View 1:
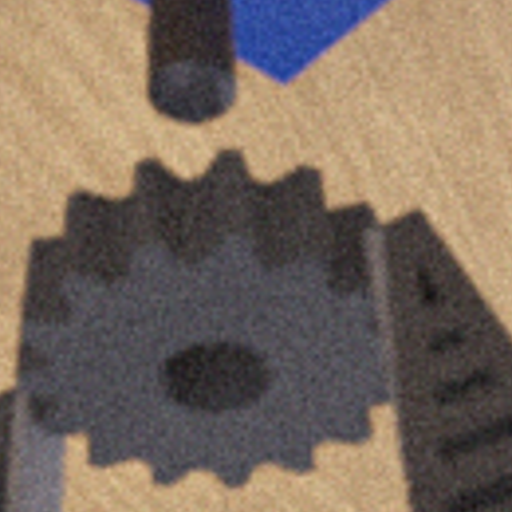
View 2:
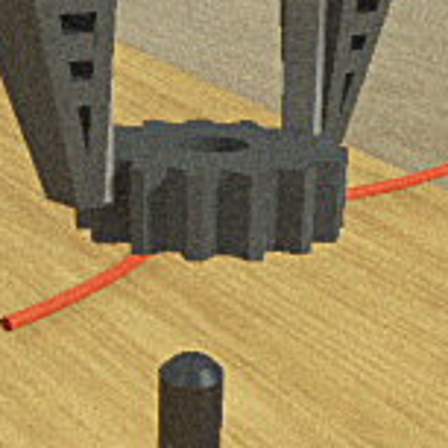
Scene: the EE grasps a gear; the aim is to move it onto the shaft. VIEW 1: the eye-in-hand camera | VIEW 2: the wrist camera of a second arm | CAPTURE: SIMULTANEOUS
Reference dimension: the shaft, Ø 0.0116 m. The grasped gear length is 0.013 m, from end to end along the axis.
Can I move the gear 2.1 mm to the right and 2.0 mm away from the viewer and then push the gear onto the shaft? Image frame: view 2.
No. That move goes the wrong way. Swing the gear's back end 7 degrees toward the viewer, pivoting on its leading end. Shift the gear 2.1 mm to the left and 2.0 mm away from the viewer. Then slide it straight on.
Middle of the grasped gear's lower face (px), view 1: (211, 290)
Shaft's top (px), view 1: (192, 105)
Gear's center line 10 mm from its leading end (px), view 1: (214, 359)
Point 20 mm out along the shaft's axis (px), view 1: (195, 231)
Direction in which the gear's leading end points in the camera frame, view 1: [-0.02, -0.73, 0.68]
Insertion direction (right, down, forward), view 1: [-0.02, -0.81, 0.59]
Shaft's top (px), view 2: (192, 361)
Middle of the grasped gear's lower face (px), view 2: (210, 223)
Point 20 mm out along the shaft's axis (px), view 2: (195, 255)
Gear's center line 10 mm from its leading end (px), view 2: (211, 161)
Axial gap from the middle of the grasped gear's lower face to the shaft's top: 26.6 mm
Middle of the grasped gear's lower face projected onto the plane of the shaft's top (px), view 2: (204, 367)
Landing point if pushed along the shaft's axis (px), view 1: (205, 118)

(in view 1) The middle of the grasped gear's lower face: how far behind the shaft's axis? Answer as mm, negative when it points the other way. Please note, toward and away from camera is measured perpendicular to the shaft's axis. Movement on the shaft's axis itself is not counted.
+2.4
